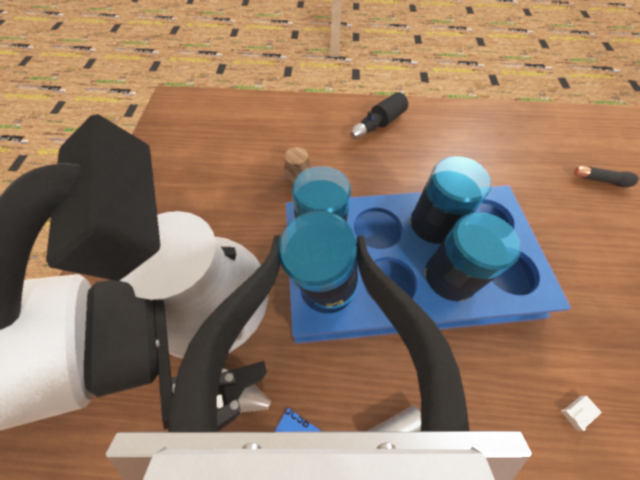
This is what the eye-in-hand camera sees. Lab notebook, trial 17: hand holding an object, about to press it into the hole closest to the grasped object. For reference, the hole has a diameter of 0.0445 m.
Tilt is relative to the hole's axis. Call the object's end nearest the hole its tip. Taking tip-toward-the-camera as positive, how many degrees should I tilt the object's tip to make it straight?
9 degrees

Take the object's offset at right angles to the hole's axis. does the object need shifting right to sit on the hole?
no

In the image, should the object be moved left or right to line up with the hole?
Left

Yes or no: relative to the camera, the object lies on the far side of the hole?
Yes

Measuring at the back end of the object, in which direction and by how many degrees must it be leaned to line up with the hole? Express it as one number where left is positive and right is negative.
-7°

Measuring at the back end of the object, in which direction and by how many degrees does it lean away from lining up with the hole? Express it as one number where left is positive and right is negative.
+7°

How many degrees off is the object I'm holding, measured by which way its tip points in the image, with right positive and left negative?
7°
